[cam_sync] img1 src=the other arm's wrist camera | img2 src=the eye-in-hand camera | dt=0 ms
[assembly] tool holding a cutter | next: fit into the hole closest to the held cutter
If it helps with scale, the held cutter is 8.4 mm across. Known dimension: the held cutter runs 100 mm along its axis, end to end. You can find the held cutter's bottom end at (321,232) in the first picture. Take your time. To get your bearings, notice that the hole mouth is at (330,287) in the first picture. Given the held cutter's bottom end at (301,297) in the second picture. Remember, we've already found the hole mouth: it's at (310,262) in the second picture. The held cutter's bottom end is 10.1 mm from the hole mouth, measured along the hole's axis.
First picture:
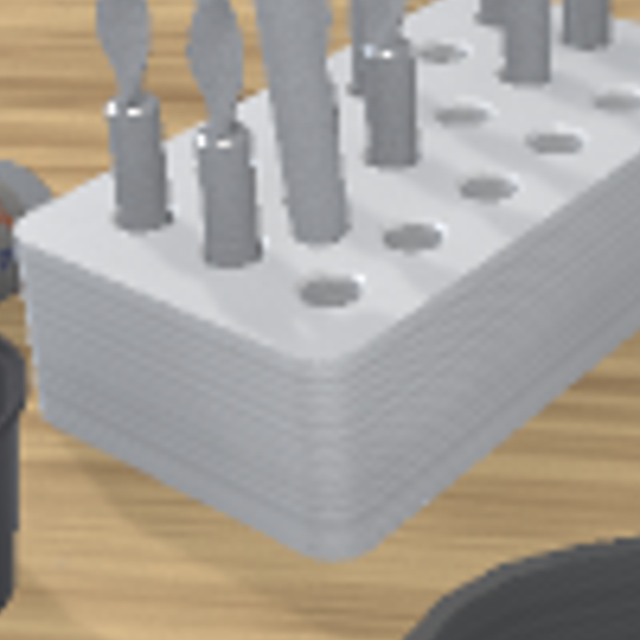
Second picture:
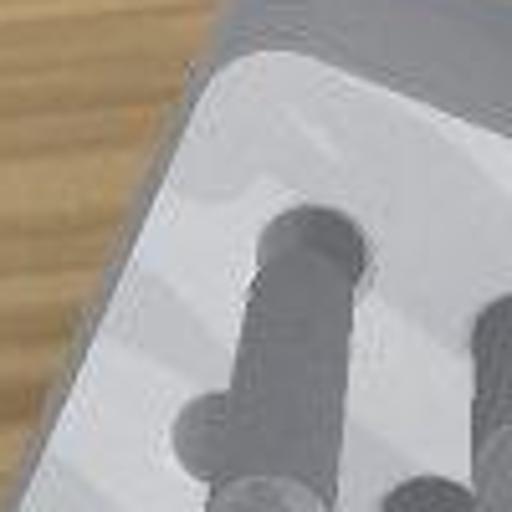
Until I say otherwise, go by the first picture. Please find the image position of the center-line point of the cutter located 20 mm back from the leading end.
(303,113)
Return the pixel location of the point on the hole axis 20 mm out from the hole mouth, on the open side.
(322,163)
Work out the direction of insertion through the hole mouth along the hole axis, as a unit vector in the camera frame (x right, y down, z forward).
[0.06, 0.91, 0.40]
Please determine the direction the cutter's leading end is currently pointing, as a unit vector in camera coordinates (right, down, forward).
[0.13, 0.85, 0.50]
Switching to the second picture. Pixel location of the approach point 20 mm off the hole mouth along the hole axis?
(291,380)
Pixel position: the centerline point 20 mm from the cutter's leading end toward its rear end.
(287,391)
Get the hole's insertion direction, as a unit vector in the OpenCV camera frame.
[0.10, -0.39, 0.91]
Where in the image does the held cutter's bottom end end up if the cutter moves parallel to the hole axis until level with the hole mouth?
(310,240)
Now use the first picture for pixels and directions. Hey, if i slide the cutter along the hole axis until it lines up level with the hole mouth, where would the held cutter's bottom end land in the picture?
(326,294)
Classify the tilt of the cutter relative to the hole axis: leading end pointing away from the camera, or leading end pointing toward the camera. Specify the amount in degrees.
6.7° away
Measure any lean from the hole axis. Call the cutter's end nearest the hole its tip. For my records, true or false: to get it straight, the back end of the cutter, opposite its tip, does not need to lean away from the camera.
False
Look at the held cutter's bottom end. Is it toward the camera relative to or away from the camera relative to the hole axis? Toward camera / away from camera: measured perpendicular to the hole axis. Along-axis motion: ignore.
toward
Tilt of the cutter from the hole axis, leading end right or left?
right
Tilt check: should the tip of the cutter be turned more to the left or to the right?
left
